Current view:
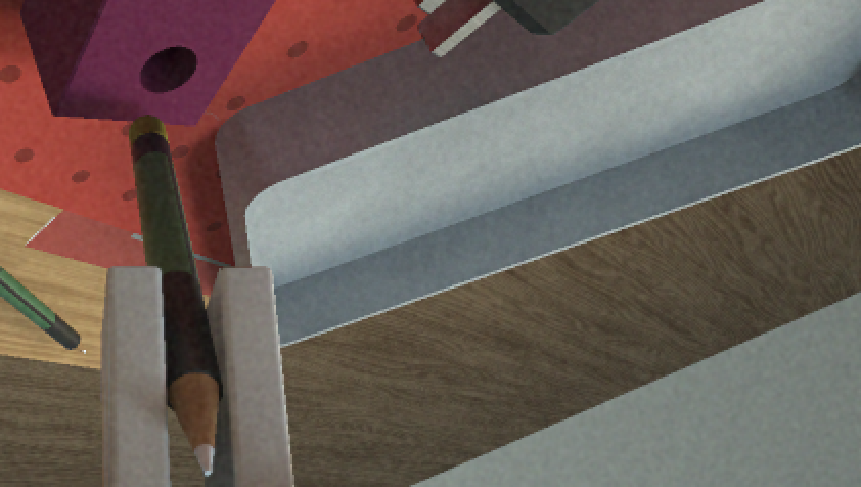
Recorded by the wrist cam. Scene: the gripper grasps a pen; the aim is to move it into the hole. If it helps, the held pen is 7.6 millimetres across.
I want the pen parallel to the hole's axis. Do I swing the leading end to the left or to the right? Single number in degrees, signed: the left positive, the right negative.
3
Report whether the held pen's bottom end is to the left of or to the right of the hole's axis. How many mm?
8.3 mm left
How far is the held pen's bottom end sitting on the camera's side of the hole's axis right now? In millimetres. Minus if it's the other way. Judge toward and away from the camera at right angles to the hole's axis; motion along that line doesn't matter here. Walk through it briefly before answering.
Leading end at (146, 131), hole at (168, 70)
Gap along the axis ≈ 5.6 mm
Pushed straight in, it lands at (139, 110)
Its miss has a component of 24.2 px further from the camera
Scale that way ≈ 3.31 px/mm
Offset = 24.2 / 3.31 = 7.3 mm
=> -7.3
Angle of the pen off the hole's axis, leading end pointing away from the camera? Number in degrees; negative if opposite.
30
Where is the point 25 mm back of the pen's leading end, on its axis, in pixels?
(156, 185)
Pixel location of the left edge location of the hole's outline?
(140, 83)
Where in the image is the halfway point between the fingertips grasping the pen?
(179, 306)
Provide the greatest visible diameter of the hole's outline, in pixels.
62
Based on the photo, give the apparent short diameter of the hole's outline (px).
40
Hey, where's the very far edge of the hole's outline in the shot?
(174, 89)
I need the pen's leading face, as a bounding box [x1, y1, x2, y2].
[133, 118, 160, 144]
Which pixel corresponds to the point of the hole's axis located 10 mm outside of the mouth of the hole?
(183, 108)
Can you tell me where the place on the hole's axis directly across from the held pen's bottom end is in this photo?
(177, 91)
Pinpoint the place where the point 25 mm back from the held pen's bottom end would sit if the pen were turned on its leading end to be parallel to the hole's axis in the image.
(183, 231)
